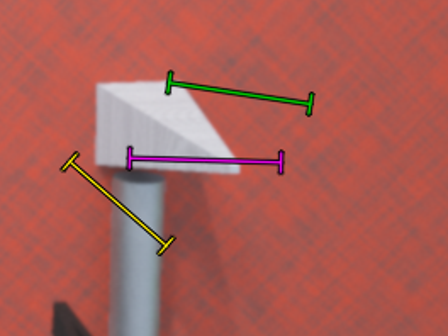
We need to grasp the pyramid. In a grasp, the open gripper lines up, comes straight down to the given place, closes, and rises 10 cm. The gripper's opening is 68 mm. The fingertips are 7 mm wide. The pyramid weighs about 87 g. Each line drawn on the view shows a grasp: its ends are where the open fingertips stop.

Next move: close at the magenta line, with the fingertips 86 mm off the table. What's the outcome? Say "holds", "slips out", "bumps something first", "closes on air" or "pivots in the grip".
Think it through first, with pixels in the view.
Open fingertips: [129, 158] and [281, 162]
Way in: clear.
The fingers overlap it by 24 mm from their tips.
Width at the pads: 13 mm
Once gripped, the pads press on it about 10° from head-on.
Weight: about 87 g
Center of mass: [155, 132], 2 mm horizontally from the middle of where it's gripped
The pads can hold that.
Answer: holds
